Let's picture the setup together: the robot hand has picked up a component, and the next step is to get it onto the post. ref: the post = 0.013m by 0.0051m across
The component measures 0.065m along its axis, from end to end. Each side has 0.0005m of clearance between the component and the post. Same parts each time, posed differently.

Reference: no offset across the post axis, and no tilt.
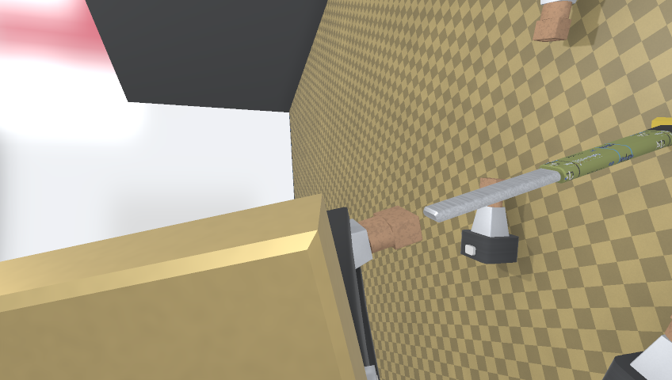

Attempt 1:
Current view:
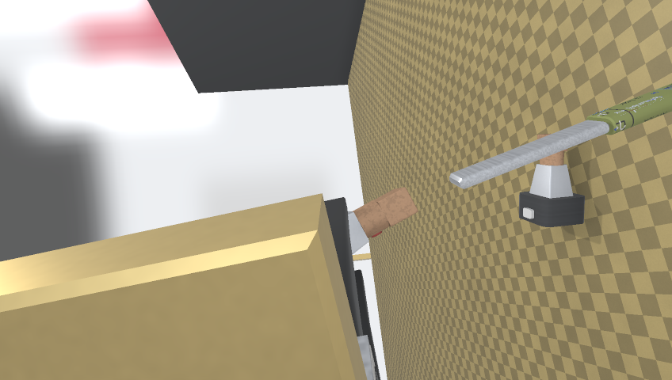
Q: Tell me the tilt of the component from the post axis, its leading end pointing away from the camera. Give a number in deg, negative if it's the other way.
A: 2

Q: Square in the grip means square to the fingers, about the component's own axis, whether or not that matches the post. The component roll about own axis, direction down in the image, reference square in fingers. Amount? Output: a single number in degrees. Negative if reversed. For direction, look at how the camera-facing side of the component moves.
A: -17

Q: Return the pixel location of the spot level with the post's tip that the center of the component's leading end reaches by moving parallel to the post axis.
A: (455, 180)

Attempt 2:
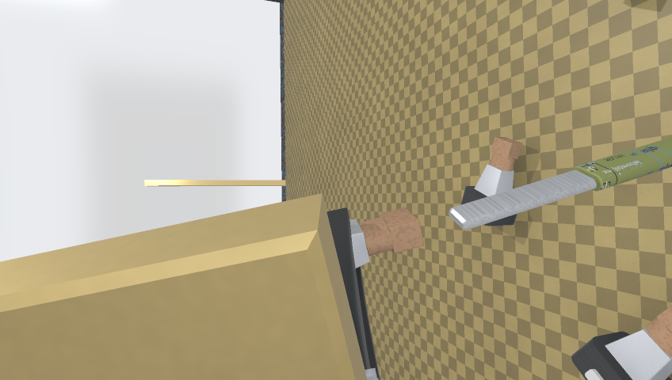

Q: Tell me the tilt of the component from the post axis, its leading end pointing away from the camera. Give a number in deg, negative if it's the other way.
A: -7

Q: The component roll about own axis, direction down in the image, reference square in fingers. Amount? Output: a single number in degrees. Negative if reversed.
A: 0

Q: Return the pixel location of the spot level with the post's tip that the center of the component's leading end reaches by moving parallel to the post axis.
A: (449, 214)

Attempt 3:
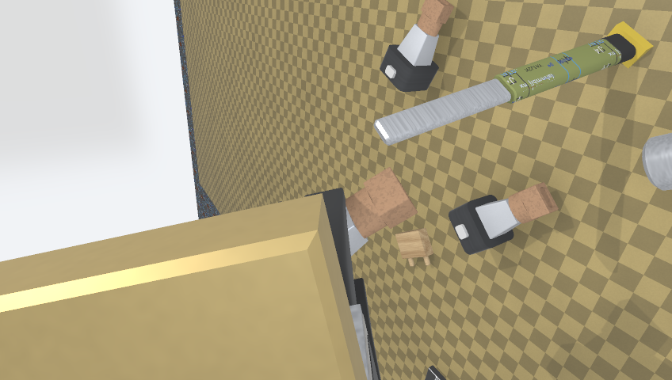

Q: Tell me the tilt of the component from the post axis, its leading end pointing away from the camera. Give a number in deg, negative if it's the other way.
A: -26

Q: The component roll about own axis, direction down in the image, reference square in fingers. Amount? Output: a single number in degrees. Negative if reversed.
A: 32

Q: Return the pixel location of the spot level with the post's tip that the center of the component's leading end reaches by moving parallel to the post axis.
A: (412, 185)

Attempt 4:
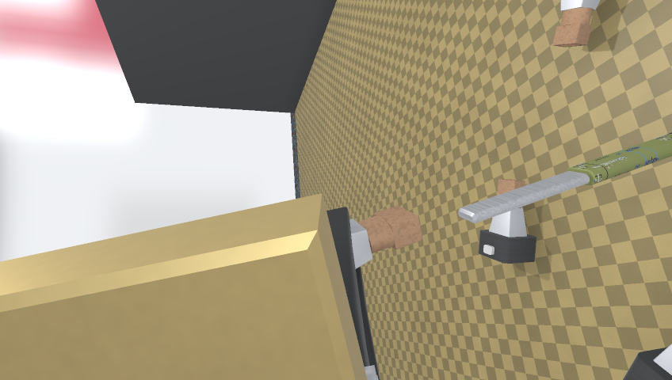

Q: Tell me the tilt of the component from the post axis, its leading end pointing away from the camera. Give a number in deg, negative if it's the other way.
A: 0

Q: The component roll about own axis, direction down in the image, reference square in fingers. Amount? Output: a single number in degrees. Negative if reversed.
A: 0

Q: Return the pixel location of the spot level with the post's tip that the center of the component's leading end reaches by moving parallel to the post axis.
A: (464, 203)
